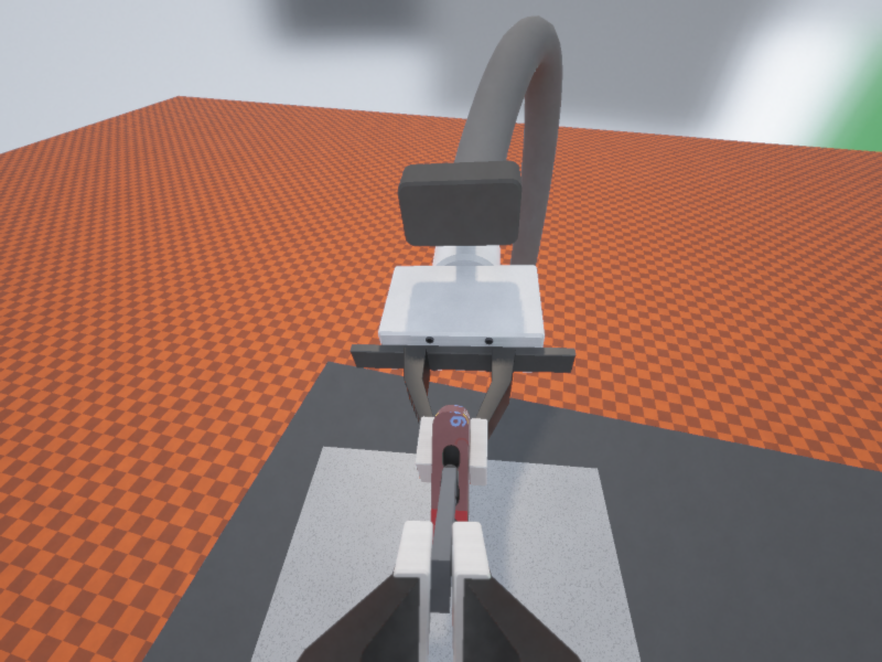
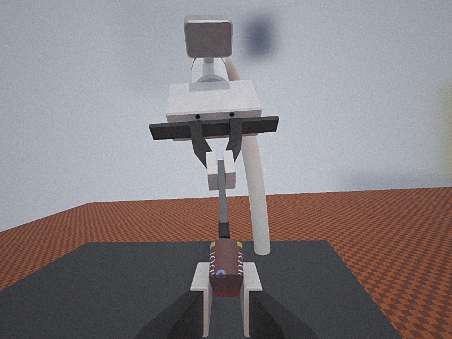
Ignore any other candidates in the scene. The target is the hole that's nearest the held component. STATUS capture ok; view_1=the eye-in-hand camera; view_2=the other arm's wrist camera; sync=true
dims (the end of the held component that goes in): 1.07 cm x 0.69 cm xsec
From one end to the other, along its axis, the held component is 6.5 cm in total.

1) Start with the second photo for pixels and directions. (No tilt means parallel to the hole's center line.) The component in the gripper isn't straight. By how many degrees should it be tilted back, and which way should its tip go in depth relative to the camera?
4°, tip away from the camera
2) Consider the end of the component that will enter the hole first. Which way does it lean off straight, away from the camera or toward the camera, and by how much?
Toward the camera, 4°
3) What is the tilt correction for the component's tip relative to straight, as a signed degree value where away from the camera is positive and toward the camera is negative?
+4°
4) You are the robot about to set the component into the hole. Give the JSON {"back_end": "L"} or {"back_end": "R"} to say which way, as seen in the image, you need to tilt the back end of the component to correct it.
{"back_end": "R"}
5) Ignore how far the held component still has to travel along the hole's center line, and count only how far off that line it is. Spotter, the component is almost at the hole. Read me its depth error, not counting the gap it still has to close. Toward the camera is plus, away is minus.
-4.8 mm
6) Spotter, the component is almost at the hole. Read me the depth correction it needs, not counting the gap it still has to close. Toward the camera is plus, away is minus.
+4.8 mm
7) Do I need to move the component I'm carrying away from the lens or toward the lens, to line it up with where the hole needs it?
I need to move it toward the lens.
